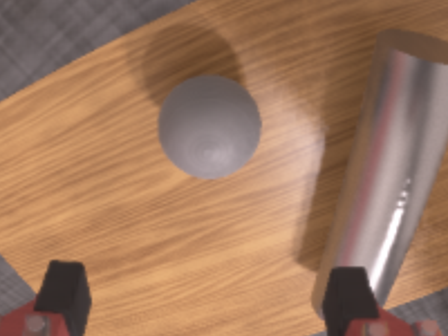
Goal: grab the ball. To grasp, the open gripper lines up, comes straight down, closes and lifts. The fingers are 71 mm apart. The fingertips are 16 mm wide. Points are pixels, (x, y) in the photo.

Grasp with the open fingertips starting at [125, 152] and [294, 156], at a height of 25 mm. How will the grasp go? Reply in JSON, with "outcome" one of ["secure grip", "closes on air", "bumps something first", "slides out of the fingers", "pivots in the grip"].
{"outcome": "secure grip"}
